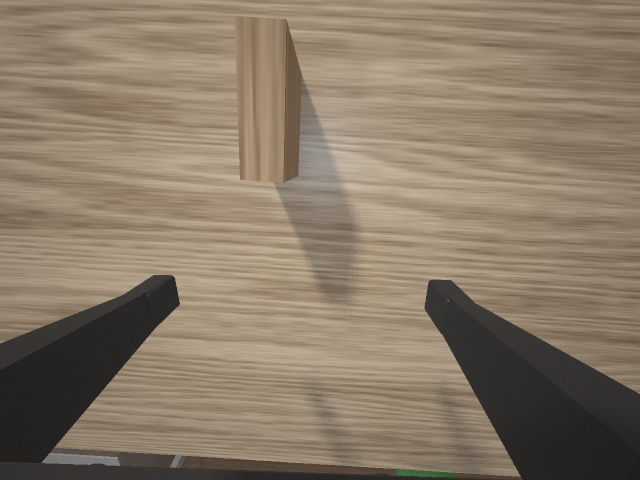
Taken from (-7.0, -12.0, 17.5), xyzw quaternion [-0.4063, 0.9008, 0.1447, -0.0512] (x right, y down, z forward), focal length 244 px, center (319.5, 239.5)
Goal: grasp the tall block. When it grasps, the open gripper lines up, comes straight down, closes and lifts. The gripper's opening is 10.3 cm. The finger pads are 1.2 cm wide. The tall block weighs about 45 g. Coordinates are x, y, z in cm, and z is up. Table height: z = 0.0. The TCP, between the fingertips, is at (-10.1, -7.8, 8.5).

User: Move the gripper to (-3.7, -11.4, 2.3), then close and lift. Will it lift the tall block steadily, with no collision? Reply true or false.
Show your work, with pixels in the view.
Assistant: Open fingertips: (191, 124) and (372, 125)
Their height above the table: 2.3 cm
Way in: clear.
The fingers overlap it by 3.8 cm from their tips.
Width at the pads: 1.9 cm
Once gripped, the pads press on it head-on.
Weight: about 45 g
Center of mass: (275, 119), 0.2 cm horizontally from the middle of where it's gripped
The pads can hold that.
Answer: true

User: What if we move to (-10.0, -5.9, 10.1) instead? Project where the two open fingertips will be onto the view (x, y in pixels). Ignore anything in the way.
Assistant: (119, 340) and (398, 346)

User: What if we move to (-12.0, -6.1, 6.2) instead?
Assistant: (210, 310) and (402, 314)
